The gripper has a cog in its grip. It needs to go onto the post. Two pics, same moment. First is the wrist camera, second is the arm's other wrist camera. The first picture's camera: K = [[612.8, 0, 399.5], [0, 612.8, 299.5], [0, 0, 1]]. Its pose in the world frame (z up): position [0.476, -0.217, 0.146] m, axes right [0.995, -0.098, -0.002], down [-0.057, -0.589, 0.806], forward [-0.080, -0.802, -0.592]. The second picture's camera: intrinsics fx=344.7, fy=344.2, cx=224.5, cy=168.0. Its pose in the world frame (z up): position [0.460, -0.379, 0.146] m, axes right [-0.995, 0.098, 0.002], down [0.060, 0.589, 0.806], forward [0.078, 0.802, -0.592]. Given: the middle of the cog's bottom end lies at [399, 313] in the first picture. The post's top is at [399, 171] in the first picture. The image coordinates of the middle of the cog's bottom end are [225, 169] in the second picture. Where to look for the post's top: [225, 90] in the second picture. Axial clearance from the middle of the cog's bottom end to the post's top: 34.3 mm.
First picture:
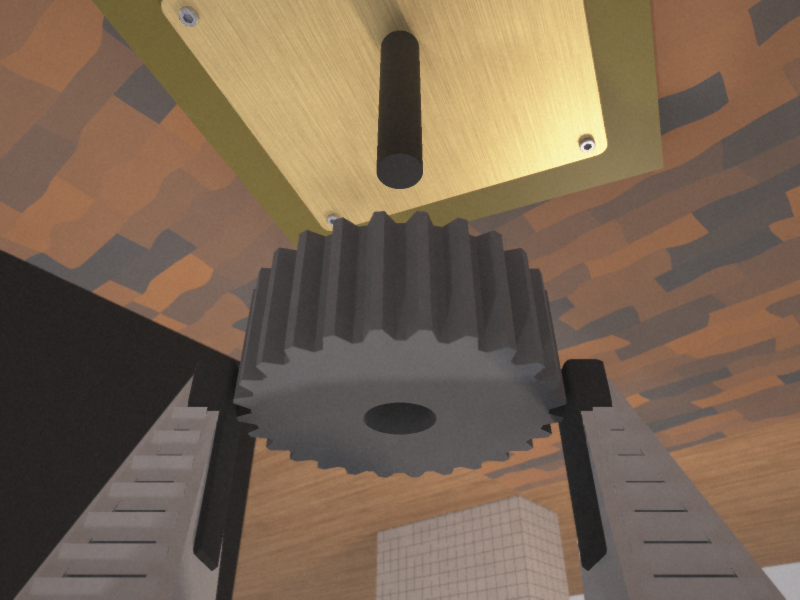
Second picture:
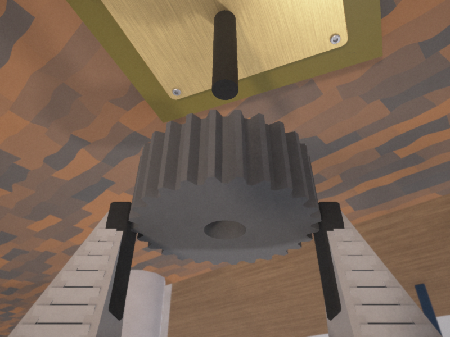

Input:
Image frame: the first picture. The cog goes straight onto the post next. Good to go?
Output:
Yes. It's lined up and straight, so slide it straight on.
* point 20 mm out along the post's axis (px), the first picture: [399, 247]
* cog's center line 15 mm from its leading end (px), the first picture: [399, 394]
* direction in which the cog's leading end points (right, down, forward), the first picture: [0.00, -0.81, 0.59]
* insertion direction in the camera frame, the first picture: [0.00, -0.81, 0.59]
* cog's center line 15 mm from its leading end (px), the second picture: [225, 216]
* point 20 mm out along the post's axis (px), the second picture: [225, 132]
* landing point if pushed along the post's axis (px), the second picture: [224, 90]
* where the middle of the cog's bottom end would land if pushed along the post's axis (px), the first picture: [400, 171]
